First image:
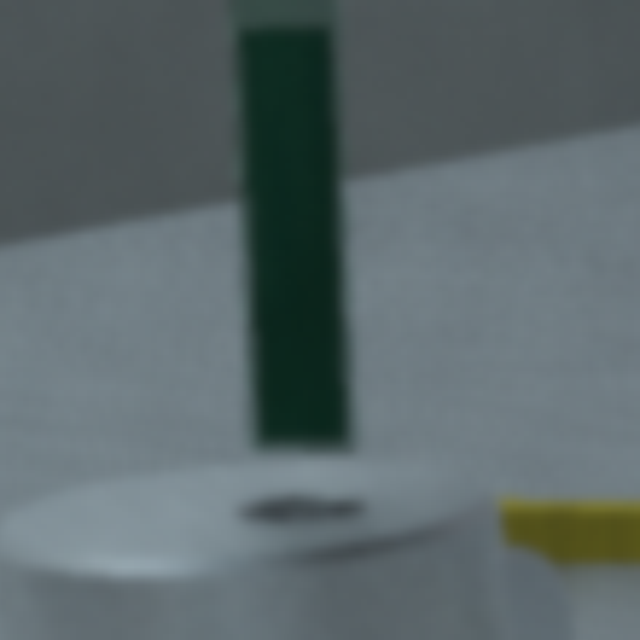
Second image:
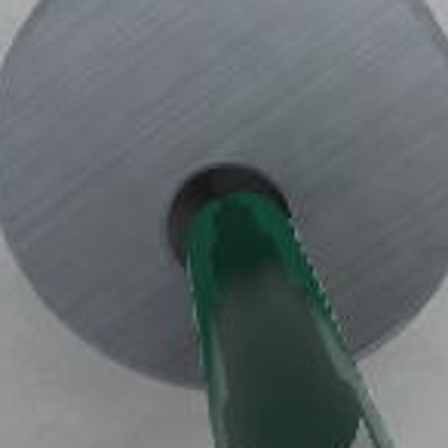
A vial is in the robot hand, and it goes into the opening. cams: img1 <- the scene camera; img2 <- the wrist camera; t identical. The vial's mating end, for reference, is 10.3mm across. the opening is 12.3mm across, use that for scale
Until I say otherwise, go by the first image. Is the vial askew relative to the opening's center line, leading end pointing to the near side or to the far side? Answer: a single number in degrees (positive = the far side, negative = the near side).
-9
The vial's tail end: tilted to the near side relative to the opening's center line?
No
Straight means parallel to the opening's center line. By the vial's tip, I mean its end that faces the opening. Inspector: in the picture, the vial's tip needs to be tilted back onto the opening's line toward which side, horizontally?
Right
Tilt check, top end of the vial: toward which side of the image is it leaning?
Right
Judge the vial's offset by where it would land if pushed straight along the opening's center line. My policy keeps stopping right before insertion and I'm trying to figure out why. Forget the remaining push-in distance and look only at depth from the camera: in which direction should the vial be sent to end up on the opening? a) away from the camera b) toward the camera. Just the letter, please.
b
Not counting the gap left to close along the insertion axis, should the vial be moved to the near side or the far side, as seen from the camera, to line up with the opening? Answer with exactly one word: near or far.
near
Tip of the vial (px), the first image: (303, 453)
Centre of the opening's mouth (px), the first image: (304, 507)
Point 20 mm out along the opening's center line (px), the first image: (283, 295)
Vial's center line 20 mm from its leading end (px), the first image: (294, 239)
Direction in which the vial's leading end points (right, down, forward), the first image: [0.02, 0.99, -0.12]
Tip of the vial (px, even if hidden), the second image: (240, 243)
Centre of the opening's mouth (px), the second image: (229, 230)
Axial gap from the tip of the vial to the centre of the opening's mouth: 5 mm
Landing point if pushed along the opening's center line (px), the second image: (244, 229)
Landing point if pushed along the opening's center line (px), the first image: (308, 504)
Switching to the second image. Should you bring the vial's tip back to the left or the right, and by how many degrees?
The right, 9°
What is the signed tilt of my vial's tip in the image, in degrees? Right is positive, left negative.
-9°
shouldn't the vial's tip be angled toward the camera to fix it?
yes
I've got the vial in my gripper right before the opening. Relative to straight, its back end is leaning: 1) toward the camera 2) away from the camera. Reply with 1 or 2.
1
